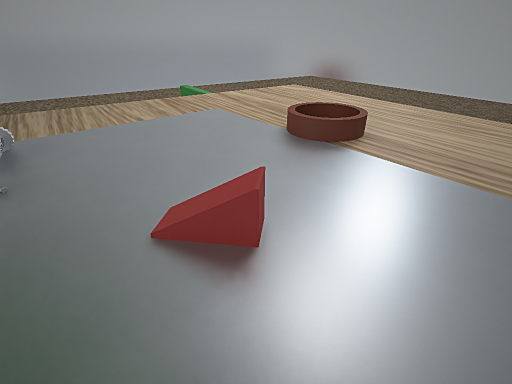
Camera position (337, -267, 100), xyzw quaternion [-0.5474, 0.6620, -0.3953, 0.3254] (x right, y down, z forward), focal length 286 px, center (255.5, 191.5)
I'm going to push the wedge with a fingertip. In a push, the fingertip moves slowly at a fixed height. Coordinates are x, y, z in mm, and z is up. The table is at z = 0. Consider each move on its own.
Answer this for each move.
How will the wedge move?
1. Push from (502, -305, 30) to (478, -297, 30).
It slides, and turns clockwise by about 25° (seen from above).
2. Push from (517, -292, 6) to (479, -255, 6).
It slides, and turns counterclockwise by about 50° (seen from above).
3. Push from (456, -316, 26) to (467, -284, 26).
It slides, and turns clockwise by about 10° (seen from above).
